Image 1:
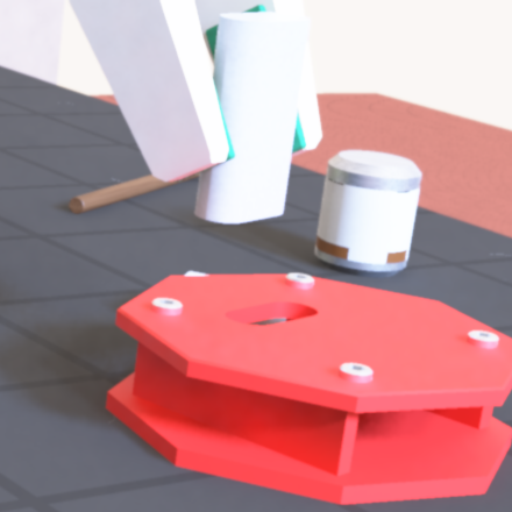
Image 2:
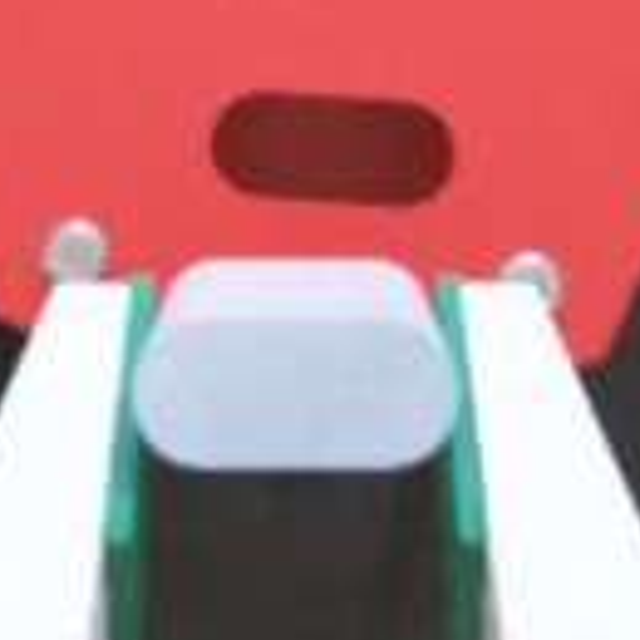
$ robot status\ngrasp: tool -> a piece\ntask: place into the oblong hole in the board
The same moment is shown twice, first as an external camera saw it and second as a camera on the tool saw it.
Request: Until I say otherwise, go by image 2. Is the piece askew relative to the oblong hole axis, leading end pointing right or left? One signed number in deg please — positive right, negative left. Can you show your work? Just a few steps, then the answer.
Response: Leading end at (295, 319)
30 mm back along its center line: (295, 388)
If it were straight, that would be at (295, 388)
The difference has a component of 0.0 px right
At about 17.16 px/mm, that's 0.0 / 17.16 = 0.0 mm
Its tail end leans asin(0.0 / 30) = 0° that way
=> 0

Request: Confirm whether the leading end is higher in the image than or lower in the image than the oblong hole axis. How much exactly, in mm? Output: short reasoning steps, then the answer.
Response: Leading end at (295, 319), oblong hole at (332, 151)
Gap along the axis ≈ 13.7 mm
Pushed straight in, it lands at (295, 295)
Its miss has a component of 144.1 px down in the image
Scale that way ≈ 13.38 px/mm
Offset = 144.1 / 13.38 = 10.8 mm
=> 10.8 mm lower

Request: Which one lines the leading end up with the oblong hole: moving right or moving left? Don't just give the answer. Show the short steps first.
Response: Leading end at (295, 319), oblong hole at (332, 151)
Gap along the axis ≈ 13.7 mm
Pushed straight in, it lands at (295, 295)
Its miss has a component of 37.5 px left
Scale that way ≈ 13.08 px/mm
Offset = 37.5 / 13.08 = 2.9 mm
=> right

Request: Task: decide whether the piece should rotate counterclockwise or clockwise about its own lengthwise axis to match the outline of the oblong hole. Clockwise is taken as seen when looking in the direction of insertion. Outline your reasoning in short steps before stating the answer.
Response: Across its leading end, its midline runs from (163, 319) to (426, 319)
Matched to the oblong hole, that would run from (164, 310) to (426, 328)
So it's rolled about 4° counterclockwise
=> clockwise
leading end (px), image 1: (239, 213)
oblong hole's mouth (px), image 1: (272, 313)
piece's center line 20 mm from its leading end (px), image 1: (255, 90)
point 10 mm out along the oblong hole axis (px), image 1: (280, 253)
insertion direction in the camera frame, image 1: [-0.10, 0.94, 0.33]
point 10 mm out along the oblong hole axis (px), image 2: (334, 160)
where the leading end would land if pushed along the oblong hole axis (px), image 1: (228, 294)

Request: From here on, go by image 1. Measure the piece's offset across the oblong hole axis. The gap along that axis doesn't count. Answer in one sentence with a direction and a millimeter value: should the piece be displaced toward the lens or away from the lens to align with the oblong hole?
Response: It should be displaced 8.3 mm toward the lens.

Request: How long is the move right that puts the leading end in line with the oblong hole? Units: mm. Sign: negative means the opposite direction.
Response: 7.5
